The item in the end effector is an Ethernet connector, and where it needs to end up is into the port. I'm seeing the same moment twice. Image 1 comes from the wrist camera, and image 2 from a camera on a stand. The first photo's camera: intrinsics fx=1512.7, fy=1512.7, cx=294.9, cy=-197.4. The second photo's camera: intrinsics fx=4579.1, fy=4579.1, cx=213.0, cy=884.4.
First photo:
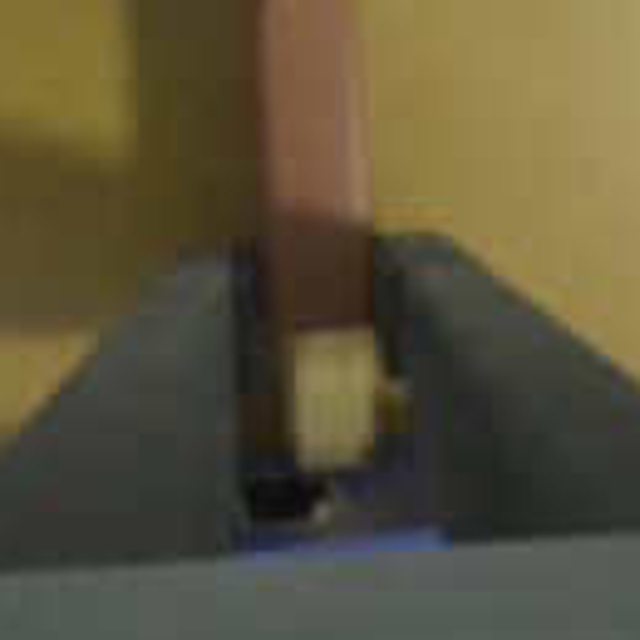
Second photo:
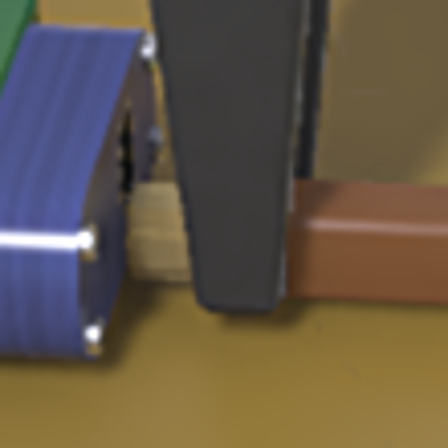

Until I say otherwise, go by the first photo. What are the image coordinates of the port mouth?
(276, 498)
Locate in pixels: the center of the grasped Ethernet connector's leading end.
(322, 451)
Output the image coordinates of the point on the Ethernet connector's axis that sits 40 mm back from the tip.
(303, 92)
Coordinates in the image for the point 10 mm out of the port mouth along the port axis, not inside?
(271, 403)
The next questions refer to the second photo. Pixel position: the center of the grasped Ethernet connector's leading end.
(132, 230)
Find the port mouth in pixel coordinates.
(127, 157)
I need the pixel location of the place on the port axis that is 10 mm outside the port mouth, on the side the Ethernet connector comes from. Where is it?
(197, 160)
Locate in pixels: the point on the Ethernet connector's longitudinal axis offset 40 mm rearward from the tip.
(415, 244)
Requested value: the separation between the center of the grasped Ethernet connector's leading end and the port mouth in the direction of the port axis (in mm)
1.5 mm
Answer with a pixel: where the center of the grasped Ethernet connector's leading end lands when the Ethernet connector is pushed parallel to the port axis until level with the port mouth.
(122, 229)
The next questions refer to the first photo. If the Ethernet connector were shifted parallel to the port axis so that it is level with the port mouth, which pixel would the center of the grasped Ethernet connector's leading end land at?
(323, 464)
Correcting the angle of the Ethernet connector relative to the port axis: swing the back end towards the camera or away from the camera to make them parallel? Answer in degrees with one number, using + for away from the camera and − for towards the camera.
0
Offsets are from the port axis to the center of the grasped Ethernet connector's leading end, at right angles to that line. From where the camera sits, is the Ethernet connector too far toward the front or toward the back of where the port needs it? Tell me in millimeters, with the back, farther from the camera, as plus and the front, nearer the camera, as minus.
+8.7 mm
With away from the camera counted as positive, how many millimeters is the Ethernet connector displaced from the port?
8.7 mm
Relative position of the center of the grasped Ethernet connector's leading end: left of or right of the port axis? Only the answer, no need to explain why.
Right
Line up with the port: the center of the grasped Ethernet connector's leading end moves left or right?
Left
